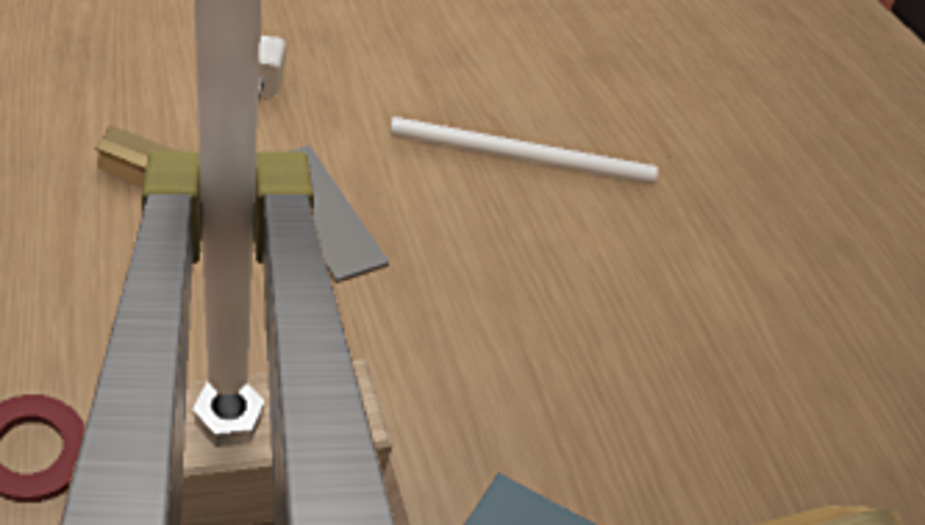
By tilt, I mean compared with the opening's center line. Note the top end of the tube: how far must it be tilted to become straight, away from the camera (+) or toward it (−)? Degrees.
6°
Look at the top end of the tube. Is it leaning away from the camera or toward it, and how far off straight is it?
Toward the camera, 6 degrees
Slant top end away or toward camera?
away
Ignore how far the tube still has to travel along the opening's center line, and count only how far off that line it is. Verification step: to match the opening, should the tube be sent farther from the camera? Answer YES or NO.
YES
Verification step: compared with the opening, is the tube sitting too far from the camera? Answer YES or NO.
NO
